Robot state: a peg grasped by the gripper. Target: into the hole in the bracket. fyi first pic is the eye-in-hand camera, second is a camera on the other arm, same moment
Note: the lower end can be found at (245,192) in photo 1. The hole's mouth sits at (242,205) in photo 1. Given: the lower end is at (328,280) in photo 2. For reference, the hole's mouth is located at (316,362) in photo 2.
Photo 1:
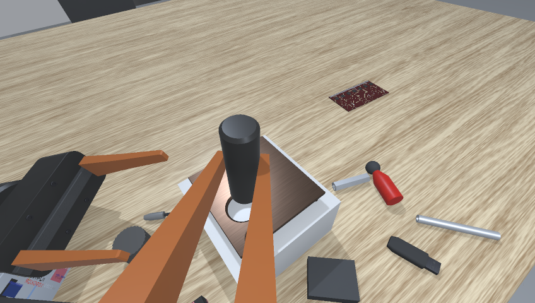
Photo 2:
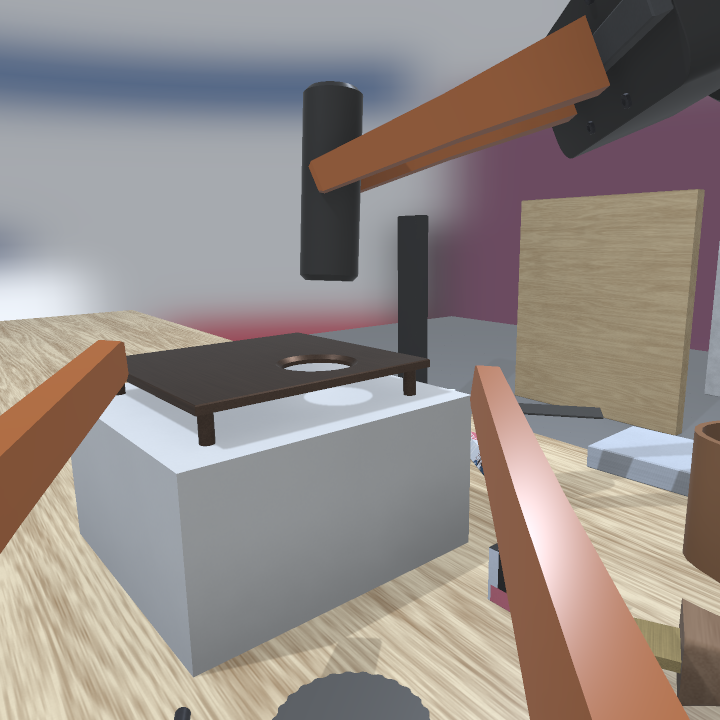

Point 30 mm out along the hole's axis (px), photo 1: (237,186)
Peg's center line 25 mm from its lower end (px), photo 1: (243,173)
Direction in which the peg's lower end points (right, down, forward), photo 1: [-0.03, 0.63, 0.78]
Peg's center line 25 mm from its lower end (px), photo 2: (330,213)
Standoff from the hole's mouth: 3.02 cm
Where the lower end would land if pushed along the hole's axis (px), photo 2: (331,358)
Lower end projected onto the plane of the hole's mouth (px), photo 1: (249,211)

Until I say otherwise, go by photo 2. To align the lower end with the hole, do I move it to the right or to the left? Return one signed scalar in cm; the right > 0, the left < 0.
-0.54

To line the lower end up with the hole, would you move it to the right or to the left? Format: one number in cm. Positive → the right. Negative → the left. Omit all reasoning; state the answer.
-0.54

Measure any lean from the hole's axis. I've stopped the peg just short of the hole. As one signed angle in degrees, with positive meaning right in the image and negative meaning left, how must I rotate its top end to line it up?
-2.9°

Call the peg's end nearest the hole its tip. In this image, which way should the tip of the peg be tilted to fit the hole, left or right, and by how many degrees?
Right, 2.9 degrees

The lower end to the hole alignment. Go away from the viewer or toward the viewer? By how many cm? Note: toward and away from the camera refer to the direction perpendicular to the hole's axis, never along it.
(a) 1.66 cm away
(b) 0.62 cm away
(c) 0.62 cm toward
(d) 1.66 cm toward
c

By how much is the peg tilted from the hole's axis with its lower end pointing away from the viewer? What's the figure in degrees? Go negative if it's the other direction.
-4.9

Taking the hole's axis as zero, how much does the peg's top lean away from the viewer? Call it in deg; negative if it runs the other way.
4.9

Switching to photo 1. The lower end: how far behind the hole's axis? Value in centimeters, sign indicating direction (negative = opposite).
-0.68

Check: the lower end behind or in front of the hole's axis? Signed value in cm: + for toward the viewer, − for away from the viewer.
0.68
